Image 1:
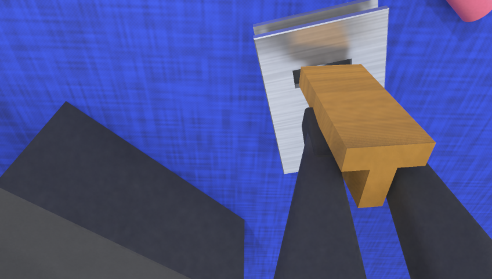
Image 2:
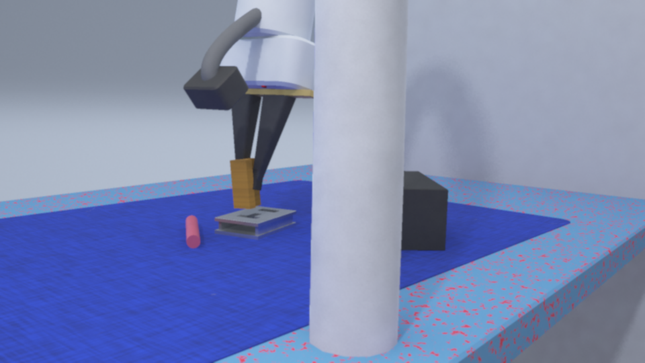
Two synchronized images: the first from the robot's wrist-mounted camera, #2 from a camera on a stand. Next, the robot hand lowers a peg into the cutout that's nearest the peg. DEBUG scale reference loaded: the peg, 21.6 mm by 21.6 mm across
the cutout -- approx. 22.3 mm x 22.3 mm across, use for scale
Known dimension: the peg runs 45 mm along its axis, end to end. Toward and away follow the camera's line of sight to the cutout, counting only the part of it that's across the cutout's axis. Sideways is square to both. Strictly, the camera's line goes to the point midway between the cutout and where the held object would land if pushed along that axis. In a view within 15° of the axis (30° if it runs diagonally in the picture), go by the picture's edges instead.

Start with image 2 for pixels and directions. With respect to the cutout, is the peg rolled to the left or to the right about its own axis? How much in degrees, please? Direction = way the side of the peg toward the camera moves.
left, 12.9°
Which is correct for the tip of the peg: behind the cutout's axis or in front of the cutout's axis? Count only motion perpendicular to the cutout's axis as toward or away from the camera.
in front
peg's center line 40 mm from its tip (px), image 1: [371, 165]
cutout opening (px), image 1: [323, 89]
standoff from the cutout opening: 9 mm
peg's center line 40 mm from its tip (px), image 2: [246, 164]
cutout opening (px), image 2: [252, 215]
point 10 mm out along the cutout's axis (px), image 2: [252, 205]
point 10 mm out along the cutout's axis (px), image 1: [328, 103]
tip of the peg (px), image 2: [250, 206]
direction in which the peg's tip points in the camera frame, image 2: [0.07, 0.99, 0.10]
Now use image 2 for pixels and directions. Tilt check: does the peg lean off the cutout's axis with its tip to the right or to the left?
right
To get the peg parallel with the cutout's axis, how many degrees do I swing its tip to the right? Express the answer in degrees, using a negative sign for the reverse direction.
-5.4
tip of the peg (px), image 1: [326, 92]
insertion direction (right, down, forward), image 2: [-0.02, 0.99, 0.13]
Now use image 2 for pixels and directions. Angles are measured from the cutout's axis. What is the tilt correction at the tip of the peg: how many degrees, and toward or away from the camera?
2.6° away from the camera
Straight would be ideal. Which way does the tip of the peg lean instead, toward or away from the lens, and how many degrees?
Toward the lens, 2.6°
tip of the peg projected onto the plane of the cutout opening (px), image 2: [250, 216]
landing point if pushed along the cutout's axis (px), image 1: [322, 80]
